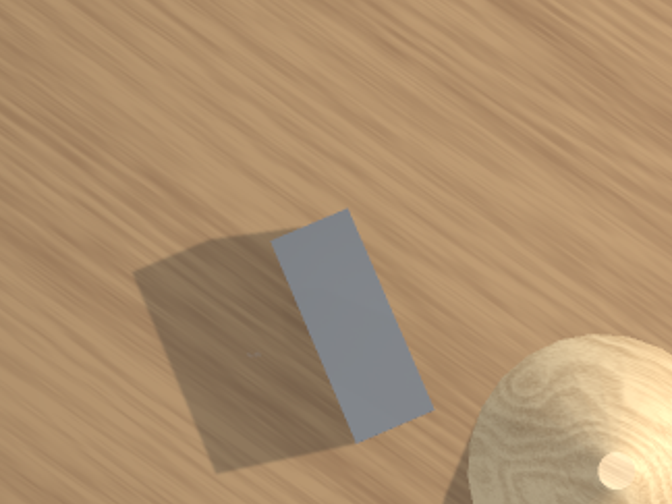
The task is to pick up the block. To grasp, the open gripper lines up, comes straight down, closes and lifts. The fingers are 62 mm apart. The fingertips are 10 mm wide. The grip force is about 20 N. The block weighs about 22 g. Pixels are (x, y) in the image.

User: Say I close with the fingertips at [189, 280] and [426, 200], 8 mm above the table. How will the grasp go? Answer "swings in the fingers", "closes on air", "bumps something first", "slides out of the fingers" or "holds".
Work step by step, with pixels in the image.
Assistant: Way in: clear.
The fingers overlap it by 15 mm from their tips.
Width at the pads: 20 mm
Once gripped, the pads press on it head-on.
Weight: about 22 g
Center of mass: [353, 328], 24 mm horizontally from the middle of where it's gripped
The pads can hold that.
Answer: holds
